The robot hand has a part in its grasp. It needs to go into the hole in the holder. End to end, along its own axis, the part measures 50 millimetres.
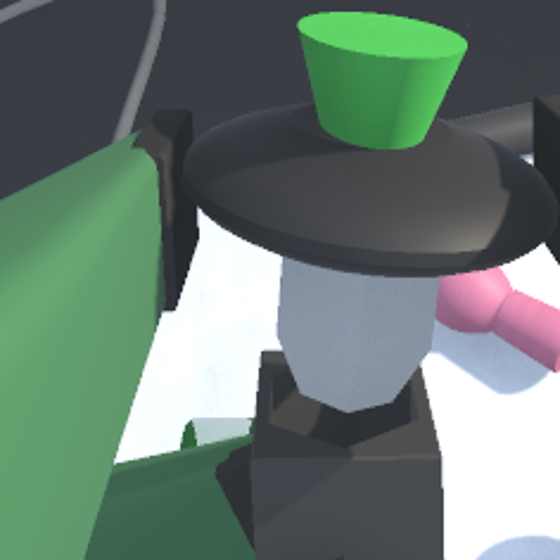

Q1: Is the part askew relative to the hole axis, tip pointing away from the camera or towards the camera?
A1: Towards
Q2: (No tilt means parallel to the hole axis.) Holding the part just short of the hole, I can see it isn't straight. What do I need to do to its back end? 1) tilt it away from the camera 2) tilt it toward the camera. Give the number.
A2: 2
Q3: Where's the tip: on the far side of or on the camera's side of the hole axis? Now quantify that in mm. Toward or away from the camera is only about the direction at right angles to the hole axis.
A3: 7.2 mm to the camera's side
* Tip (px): (345, 384)
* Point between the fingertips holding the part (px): (363, 169)
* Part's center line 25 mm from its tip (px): (362, 214)
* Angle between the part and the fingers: 90°
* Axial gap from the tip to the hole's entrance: 6.3 mm
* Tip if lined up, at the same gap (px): (340, 357)
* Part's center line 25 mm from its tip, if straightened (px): (339, 215)
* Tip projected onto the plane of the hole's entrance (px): (346, 425)
